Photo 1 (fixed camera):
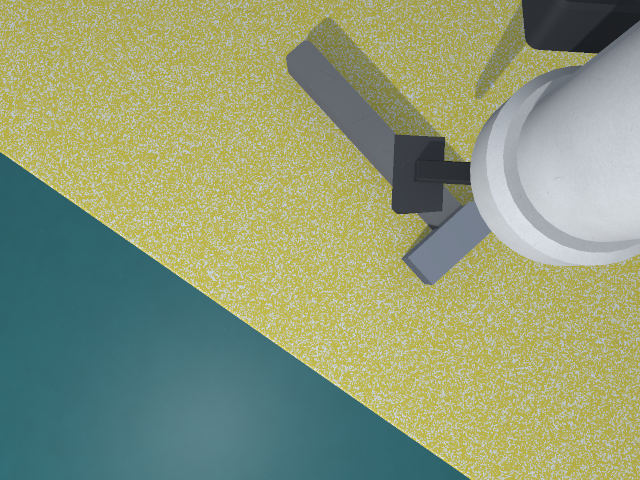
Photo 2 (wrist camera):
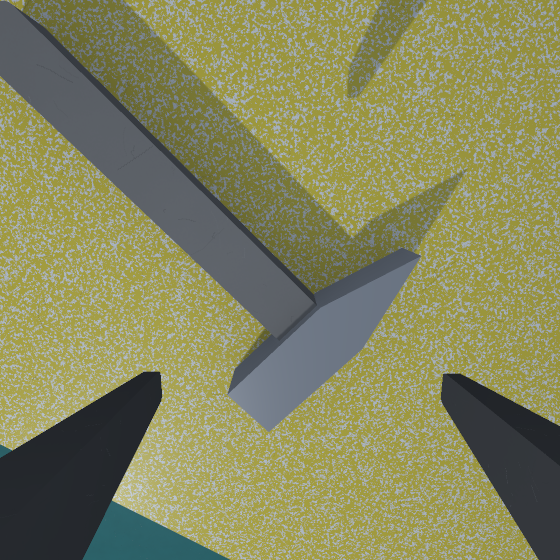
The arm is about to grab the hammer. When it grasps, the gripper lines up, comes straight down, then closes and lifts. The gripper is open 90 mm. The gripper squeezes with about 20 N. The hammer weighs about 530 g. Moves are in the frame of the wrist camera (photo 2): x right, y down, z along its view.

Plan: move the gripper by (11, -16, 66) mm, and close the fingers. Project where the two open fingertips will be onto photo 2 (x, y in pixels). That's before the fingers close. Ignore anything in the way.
(224, 315) and (406, 316)

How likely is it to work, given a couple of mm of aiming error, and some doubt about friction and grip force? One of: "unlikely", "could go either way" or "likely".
could go either way

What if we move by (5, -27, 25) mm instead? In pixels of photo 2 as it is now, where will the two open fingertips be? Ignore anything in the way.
(195, 297) and (428, 297)

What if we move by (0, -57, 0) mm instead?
(161, 209) and (441, 209)

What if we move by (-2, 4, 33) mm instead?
(182, 370) and (402, 372)

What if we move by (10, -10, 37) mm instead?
(212, 337) and (427, 338)

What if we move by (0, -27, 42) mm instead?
(192, 294) and (399, 295)

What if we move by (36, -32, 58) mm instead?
(274, 282) and (464, 283)

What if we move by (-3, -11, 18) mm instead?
(169, 339) and (412, 341)
